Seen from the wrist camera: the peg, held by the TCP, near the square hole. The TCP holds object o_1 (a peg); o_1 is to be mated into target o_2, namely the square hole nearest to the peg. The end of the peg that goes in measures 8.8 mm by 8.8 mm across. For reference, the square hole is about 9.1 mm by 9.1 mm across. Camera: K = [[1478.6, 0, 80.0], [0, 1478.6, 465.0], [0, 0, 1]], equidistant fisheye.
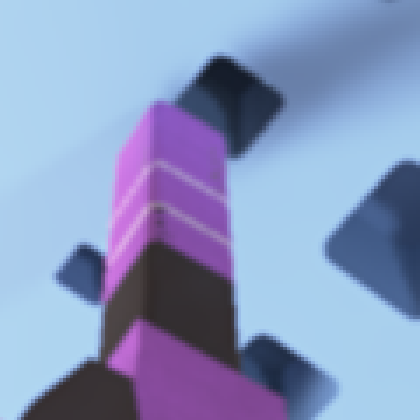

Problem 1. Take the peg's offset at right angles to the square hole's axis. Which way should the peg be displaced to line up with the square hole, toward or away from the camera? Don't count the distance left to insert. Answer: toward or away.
toward

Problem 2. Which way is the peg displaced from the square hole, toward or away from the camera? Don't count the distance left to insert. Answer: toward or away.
away

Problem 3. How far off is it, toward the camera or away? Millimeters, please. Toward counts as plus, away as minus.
-4.8 mm

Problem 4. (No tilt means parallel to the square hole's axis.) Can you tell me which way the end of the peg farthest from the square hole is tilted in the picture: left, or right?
Right

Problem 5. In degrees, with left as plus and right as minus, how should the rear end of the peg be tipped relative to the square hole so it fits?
+3°

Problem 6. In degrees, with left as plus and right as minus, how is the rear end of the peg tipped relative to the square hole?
-3°

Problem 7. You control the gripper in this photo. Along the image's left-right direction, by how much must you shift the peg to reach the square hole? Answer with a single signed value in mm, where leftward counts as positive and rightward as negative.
-5.3 mm

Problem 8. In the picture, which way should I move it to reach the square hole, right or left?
right

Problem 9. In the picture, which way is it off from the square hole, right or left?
left

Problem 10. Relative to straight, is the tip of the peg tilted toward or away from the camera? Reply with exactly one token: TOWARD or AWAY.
AWAY

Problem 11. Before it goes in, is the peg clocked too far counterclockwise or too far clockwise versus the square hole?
counterclockwise

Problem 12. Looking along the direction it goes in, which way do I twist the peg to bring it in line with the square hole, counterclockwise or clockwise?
Twist it 4° clockwise.

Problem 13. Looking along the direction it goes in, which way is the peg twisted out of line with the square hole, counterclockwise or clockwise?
It's twisted 4° counterclockwise out of line.
